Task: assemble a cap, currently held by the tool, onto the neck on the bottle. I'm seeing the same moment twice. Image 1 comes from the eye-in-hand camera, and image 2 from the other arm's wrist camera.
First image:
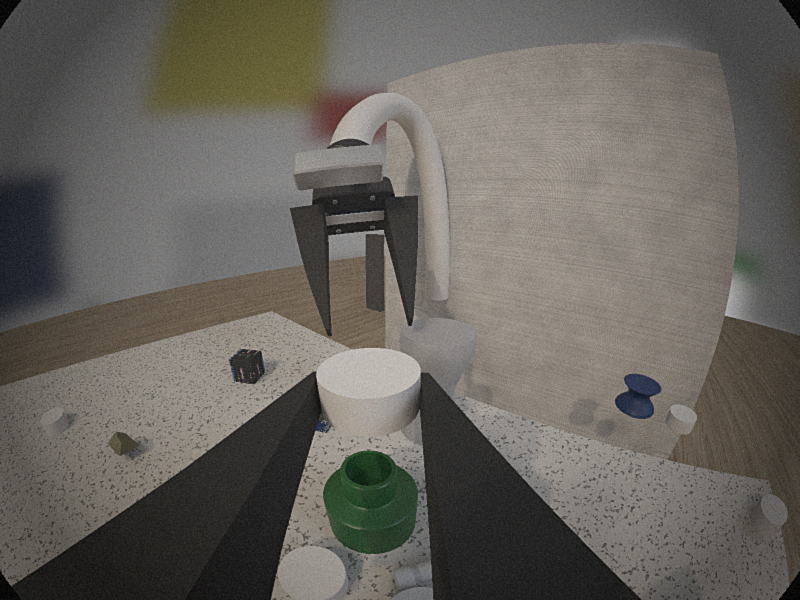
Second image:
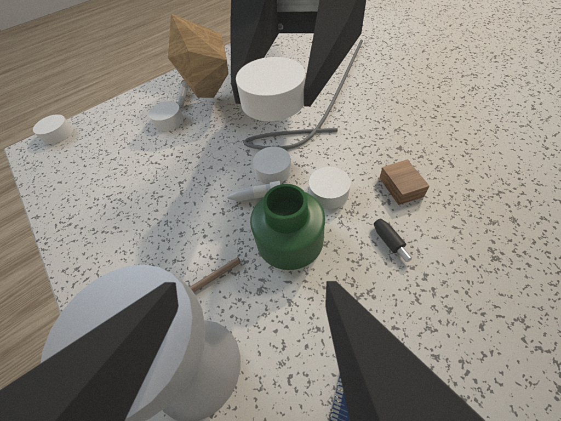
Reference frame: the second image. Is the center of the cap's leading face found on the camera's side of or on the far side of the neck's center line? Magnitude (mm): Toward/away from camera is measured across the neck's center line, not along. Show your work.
The second image: bottom at [273, 101], neck at [284, 200]
The first image: bottom at [370, 405], neck at [368, 468]
Let g be the gap along the axis, d the offset away from the second image's camera, and s the offset to the right in the second image
s ≈ 0.6 mm
In the second image it looks 54.6 mm out along the axis: 0.61 g + 0.79 d = 54.6
In the first image it looks 22.7 mm out along the axis: 0.67 g - 0.73 d - 0.09 s = 22.7
Solving: g = 59.3 mm, d = 23.3 mm
Final answer: far side, 23.3 mm
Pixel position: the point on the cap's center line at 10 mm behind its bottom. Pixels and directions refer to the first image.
[369, 382]
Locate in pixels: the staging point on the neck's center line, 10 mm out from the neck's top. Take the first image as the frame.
[367, 455]
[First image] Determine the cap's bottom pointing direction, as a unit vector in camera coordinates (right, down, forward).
[0.01, 0.96, 0.27]
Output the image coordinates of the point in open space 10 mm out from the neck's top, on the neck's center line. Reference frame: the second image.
[283, 191]
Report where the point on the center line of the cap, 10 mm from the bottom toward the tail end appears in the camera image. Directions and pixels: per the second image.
[271, 84]
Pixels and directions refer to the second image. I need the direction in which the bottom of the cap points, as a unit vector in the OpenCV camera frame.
[0.07, 0.58, 0.81]
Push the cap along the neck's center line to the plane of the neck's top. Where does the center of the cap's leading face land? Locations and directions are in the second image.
[282, 174]
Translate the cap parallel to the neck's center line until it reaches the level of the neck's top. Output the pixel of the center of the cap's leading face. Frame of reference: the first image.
[376, 502]
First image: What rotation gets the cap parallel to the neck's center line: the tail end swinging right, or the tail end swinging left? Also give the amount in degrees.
right, 1°
